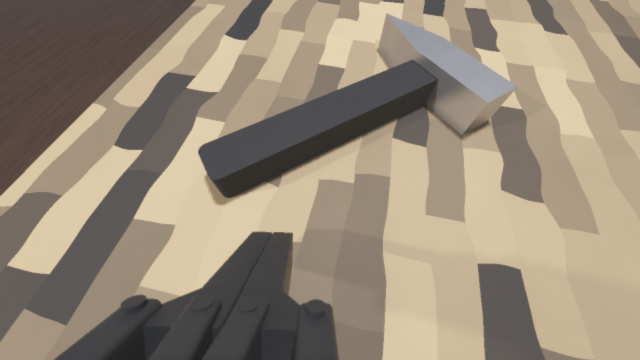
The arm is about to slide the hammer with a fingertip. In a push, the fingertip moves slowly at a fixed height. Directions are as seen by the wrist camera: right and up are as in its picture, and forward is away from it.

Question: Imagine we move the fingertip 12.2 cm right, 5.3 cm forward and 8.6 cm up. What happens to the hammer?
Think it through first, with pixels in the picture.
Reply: The push goes from (272, 248) to (469, 97).
In the picture, it goes mostly right.
The center of mass is at (430, 78).
The push's line passes below the center of mass.
Pushing right, below the center of mass, turns it counterclockwise.
Answer: It slides, and turns counterclockwise by about 25° (seen from above).

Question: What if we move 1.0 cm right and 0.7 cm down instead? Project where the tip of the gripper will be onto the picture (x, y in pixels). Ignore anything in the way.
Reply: (294, 263)
